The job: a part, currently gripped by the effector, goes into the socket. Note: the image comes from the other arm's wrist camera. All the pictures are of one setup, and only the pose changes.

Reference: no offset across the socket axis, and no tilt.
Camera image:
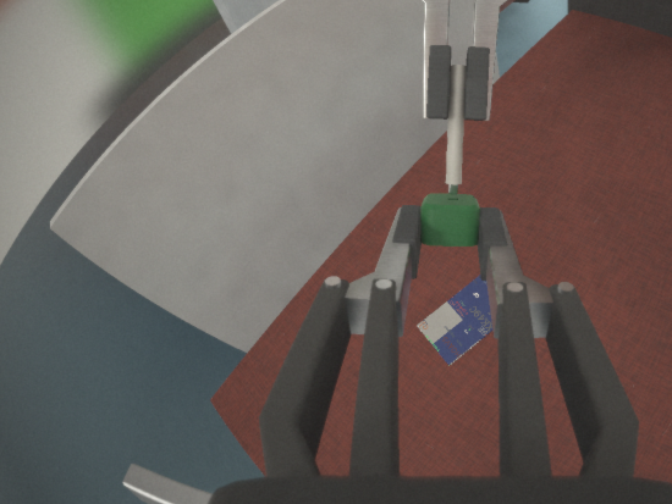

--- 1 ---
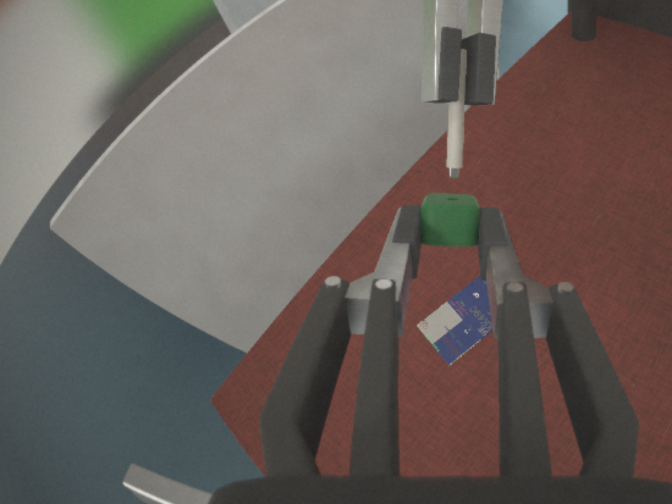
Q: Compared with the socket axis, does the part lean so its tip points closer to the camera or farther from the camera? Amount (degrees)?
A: 0.1° closer
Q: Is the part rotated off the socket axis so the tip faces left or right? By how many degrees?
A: 0.1° right

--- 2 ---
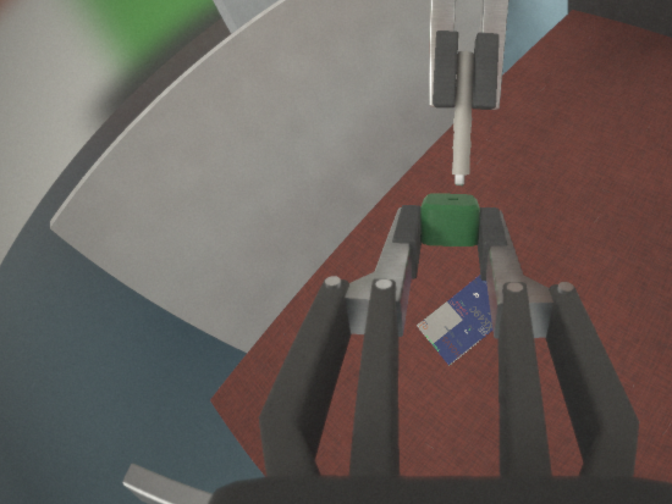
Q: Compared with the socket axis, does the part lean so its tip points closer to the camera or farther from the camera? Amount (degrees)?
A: 0.0°
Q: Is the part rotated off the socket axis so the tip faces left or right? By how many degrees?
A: 0.0°

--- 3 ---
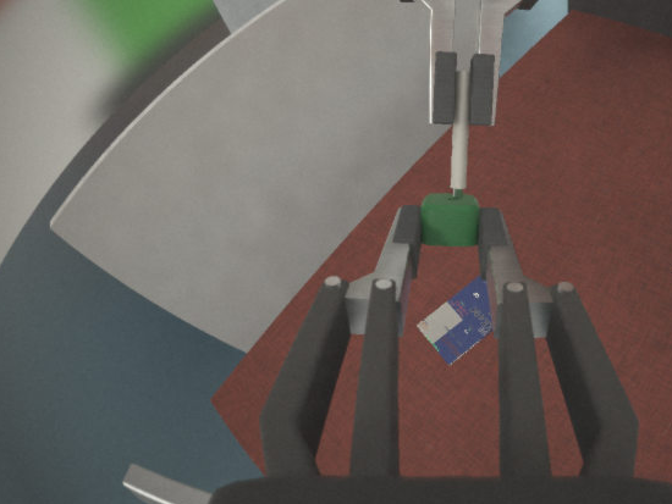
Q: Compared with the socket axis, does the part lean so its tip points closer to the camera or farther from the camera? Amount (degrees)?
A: 0.0°
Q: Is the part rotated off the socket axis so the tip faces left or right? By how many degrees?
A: 0.0°
